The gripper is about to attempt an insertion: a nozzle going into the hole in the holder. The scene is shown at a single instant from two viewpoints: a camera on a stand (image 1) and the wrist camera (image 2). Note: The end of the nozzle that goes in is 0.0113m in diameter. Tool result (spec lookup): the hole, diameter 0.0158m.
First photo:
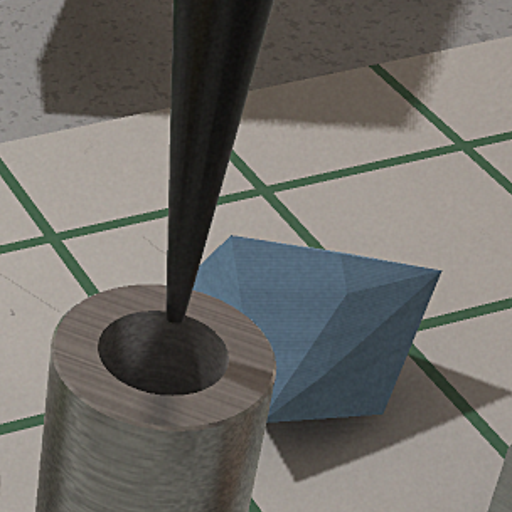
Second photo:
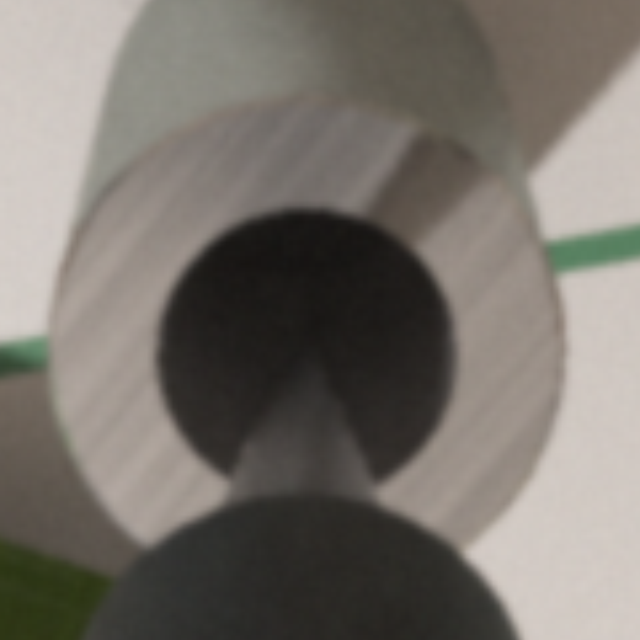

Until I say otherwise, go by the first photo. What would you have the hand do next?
It's lined up and straight, so push it straight in.
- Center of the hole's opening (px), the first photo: (163, 351)
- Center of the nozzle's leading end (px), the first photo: (175, 317)
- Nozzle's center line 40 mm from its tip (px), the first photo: (218, 31)
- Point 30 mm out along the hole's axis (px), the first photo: (192, 150)
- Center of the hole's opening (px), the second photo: (307, 357)
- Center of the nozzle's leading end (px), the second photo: (301, 364)
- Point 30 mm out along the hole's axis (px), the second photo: (308, 533)
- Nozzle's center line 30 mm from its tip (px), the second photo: (301, 547)
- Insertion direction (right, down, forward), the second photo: [-0.02, -0.38, 0.92]
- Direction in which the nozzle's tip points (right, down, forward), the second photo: [-0.02, -0.38, 0.92]
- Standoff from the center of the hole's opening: 5.1 mm
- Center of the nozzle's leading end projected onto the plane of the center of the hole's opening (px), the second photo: (301, 338)
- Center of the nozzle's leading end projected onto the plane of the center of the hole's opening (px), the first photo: (170, 349)
